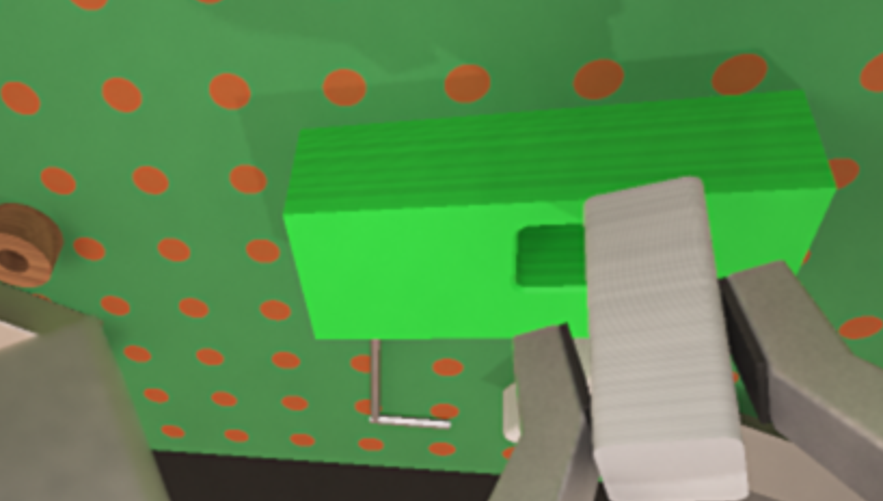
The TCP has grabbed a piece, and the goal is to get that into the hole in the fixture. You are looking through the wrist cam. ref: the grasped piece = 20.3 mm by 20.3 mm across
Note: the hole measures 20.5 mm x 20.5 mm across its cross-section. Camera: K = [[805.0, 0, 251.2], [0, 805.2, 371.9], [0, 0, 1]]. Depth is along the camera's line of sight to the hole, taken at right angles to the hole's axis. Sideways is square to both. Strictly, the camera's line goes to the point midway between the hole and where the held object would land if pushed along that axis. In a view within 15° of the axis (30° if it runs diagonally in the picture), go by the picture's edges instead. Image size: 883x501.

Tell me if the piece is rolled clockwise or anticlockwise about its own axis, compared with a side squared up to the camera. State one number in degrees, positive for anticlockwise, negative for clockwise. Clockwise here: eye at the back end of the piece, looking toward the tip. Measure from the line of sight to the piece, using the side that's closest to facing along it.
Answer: 3

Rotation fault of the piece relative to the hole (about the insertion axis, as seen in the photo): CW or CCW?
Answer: CCW

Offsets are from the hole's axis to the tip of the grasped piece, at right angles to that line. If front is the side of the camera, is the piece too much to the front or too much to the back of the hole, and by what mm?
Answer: Too much to the front, 17.5 mm.

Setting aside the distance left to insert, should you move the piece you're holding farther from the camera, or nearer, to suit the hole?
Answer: Farther

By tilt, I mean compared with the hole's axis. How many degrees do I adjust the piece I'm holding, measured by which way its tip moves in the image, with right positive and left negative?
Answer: -2°

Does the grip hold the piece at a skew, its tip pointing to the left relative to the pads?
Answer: no

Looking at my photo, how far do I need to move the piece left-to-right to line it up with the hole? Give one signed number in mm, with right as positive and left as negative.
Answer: -16.2 mm

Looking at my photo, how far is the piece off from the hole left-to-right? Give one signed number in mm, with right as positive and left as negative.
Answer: +16.2 mm
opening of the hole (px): (564, 260)
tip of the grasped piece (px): (646, 224)
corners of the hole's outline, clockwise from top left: (518, 229), (620, 225), (608, 288), (514, 290)
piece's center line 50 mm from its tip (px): (668, 449)
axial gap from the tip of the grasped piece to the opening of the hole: 9.8 mm
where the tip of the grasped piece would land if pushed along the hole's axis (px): (641, 189)
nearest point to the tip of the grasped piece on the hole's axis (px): (566, 293)
